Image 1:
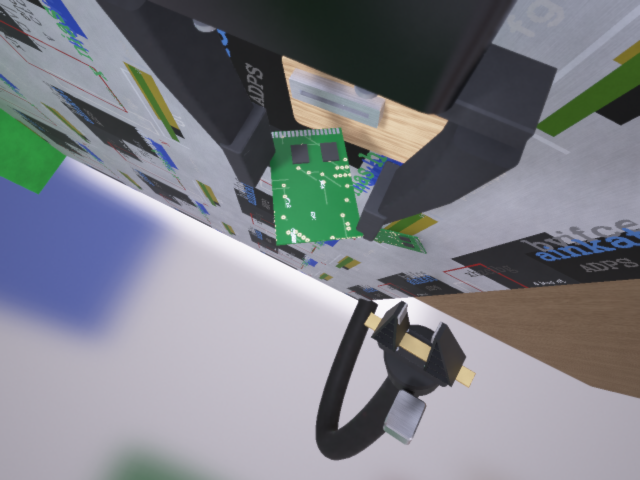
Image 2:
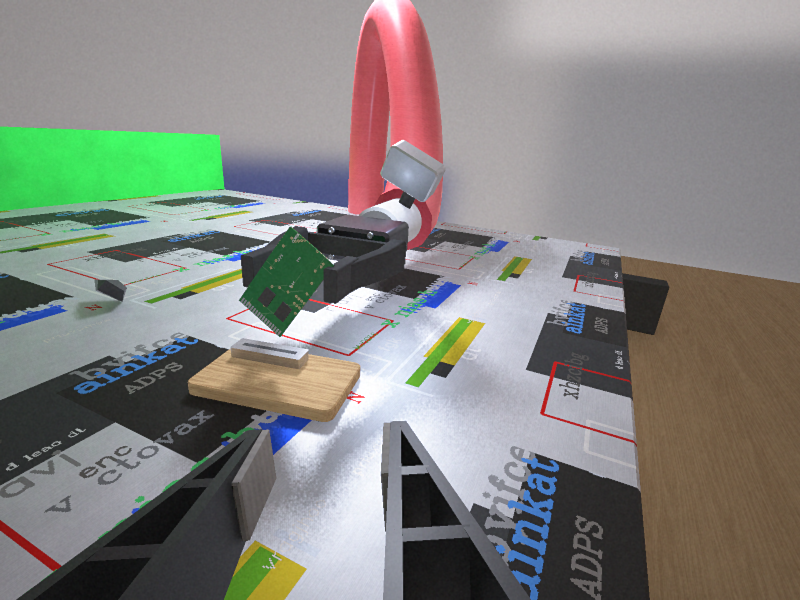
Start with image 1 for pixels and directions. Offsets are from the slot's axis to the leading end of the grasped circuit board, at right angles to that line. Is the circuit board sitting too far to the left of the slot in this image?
Yes

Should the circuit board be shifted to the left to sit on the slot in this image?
No

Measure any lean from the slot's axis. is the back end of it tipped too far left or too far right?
right

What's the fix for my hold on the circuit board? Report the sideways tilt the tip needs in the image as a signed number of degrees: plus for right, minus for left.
27°

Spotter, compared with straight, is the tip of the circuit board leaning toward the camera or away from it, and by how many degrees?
Away from the camera, 22°

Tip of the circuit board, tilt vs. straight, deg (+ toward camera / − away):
-22°

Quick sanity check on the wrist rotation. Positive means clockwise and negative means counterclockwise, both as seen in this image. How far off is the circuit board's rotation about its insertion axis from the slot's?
5°

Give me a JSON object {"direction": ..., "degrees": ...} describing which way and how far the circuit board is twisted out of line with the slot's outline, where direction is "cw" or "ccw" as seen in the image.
{"direction": "cw", "degrees": 5}
